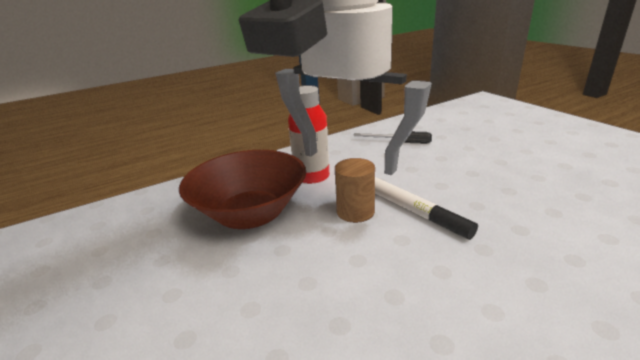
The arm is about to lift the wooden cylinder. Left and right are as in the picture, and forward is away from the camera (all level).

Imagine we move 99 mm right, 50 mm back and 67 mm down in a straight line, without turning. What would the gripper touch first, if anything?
The wooden cylinder
